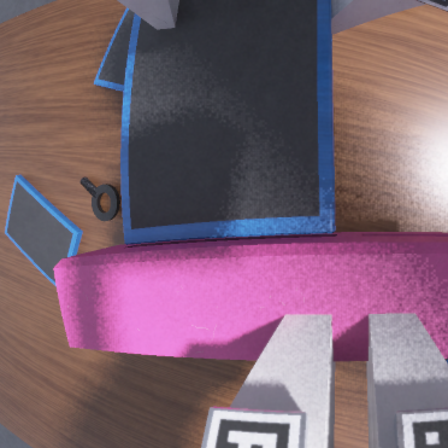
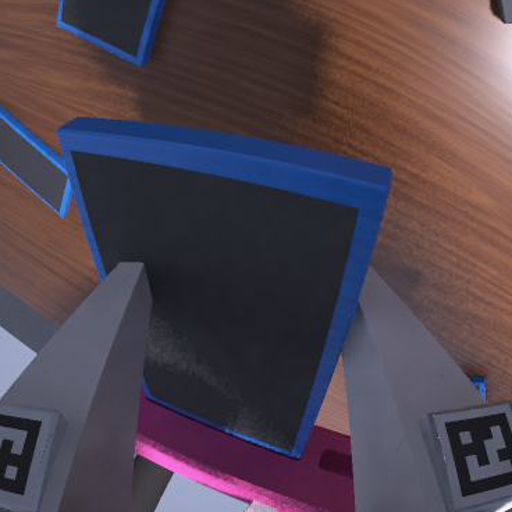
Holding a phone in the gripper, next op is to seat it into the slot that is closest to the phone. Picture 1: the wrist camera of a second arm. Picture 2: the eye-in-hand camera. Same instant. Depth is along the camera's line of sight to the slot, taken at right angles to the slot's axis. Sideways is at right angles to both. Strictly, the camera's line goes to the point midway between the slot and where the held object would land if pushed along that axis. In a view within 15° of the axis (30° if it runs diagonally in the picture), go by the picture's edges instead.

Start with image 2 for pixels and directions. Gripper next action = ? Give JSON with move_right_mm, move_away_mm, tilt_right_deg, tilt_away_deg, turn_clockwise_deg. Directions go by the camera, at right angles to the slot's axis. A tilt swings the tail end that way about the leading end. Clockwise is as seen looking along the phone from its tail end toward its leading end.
{"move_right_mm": -0.1, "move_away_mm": 0.2, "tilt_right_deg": 0, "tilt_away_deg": 0, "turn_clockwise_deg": 0}

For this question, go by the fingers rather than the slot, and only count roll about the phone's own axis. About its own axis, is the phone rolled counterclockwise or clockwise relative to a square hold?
Clockwise
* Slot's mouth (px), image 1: (220, 239)
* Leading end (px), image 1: (220, 236)
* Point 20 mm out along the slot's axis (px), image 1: (217, 175)
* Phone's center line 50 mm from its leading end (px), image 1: (218, 81)
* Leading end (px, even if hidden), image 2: (222, 421)
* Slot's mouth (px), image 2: (222, 421)
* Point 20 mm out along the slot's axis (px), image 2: (219, 400)
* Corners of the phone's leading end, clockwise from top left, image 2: (155, 384), (304, 443), (299, 458), (147, 396)
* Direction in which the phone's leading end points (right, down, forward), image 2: [0.00, 0.72, 0.70]
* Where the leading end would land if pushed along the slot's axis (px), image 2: (222, 422)
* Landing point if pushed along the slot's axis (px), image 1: (220, 239)

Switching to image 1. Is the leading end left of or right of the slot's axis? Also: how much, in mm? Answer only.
Right, 0.2 mm
